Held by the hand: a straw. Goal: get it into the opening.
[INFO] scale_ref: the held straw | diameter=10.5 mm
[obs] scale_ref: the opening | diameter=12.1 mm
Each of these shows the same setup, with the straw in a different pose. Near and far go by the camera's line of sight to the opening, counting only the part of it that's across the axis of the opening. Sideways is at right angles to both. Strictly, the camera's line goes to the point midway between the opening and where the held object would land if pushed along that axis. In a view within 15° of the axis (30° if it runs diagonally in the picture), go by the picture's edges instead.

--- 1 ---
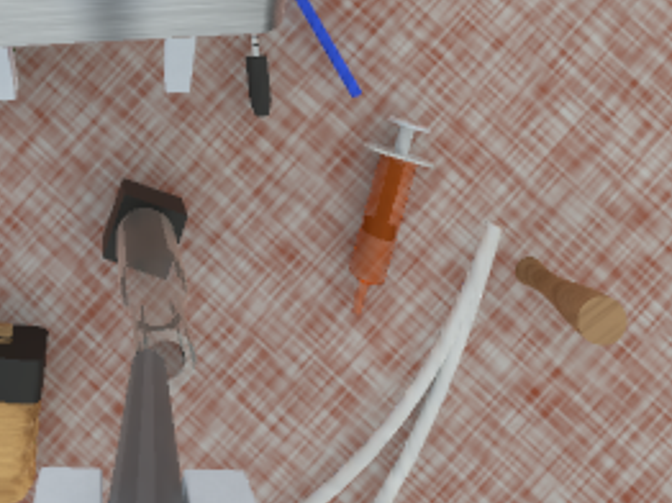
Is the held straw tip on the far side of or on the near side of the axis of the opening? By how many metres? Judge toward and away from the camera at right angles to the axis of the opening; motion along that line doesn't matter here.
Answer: Near side, 0.0014 m
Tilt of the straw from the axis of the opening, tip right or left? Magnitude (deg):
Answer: Right, 1 degree
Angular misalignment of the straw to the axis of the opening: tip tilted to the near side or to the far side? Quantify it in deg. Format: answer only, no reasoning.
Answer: Far side, 22 degrees

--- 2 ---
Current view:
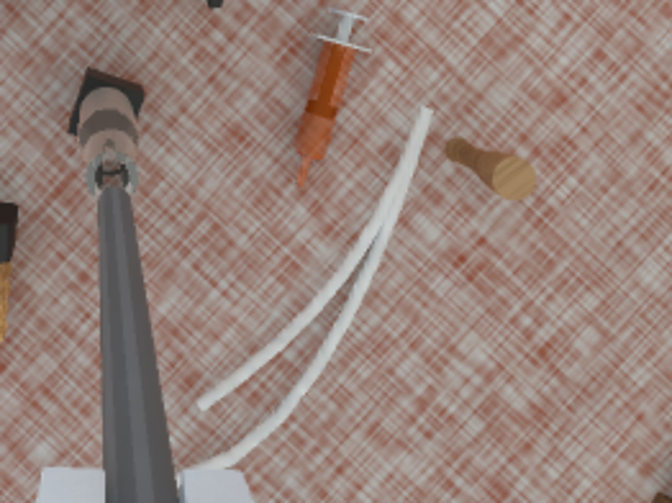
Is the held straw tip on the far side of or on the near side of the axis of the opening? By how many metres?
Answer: 0.0000 m
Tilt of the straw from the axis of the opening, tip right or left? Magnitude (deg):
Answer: 0 degrees
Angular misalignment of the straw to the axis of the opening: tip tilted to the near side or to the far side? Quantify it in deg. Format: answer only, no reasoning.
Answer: 0 degrees

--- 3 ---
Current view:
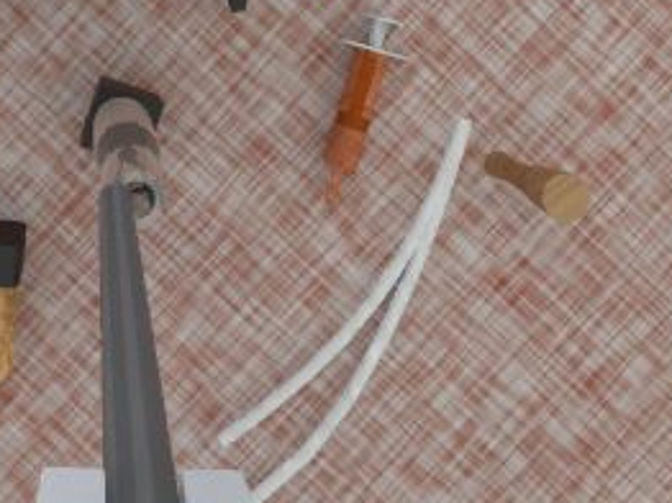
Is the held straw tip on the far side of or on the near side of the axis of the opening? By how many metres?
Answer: Near side, 0.0010 m
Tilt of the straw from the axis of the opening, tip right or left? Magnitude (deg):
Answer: 0 degrees
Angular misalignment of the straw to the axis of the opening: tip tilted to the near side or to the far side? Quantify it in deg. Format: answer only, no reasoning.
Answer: Near side, 1 degree

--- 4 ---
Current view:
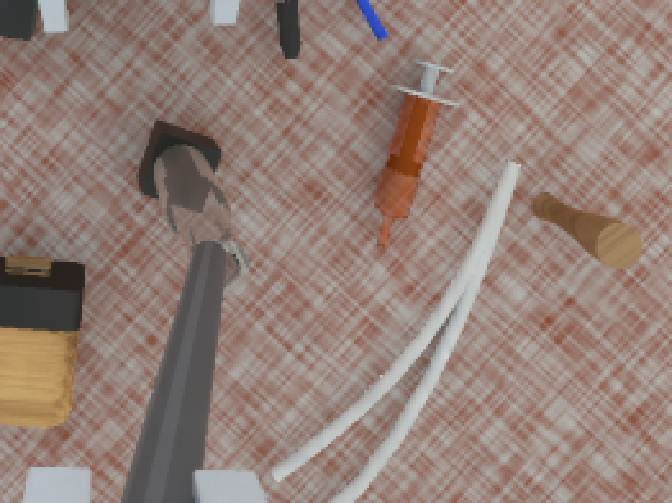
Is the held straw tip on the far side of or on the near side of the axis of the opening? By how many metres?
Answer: Near side, 0.0097 m
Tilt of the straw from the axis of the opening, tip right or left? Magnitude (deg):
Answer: Right, 9 degrees
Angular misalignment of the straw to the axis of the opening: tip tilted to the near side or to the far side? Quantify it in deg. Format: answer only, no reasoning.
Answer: Far side, 12 degrees

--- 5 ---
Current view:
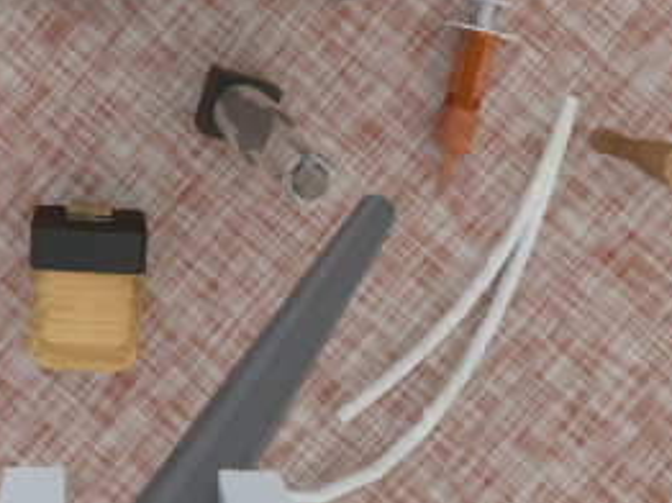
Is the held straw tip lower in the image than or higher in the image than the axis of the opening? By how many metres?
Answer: 0.0000 m
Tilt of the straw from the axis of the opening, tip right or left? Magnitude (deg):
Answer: Right, 35 degrees
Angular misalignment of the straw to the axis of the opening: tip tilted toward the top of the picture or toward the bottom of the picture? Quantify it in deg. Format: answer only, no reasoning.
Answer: Up, 2 degrees

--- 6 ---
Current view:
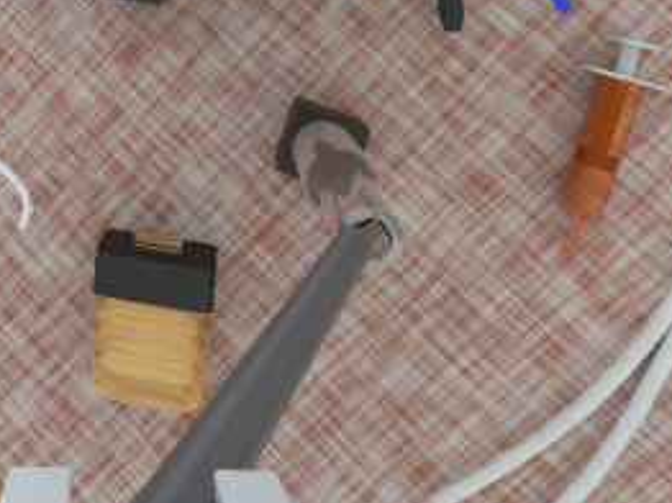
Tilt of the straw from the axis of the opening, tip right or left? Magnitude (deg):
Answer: Right, 17 degrees
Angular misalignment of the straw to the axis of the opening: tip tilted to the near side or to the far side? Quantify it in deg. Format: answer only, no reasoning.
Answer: Far side, 11 degrees

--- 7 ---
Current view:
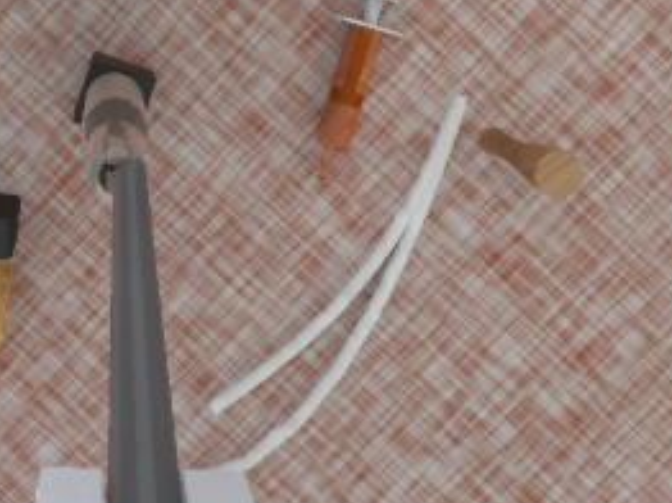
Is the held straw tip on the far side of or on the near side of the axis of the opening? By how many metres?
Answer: Far side, 0.0005 m
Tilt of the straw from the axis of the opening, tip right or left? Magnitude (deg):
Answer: Right, 1 degree
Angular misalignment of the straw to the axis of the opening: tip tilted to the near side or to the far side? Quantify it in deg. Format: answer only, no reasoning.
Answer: Near side, 2 degrees

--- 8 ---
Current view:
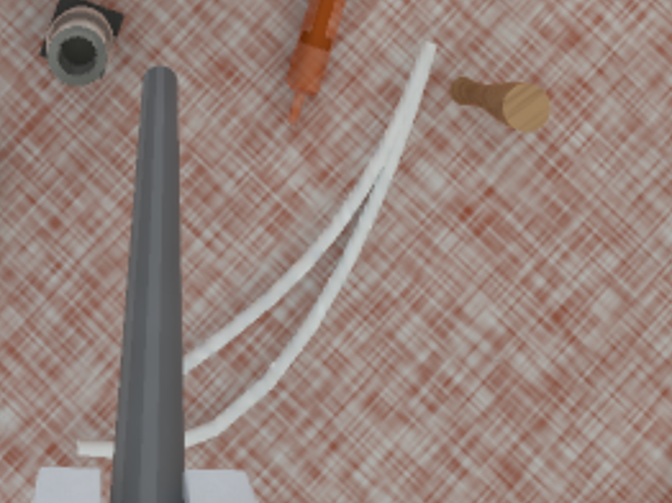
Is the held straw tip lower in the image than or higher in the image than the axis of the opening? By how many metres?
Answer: Lower, 0.0071 m
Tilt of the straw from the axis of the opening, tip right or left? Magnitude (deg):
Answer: Right, 6 degrees
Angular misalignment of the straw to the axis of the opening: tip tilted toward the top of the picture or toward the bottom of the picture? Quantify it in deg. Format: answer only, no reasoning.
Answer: Up, 22 degrees
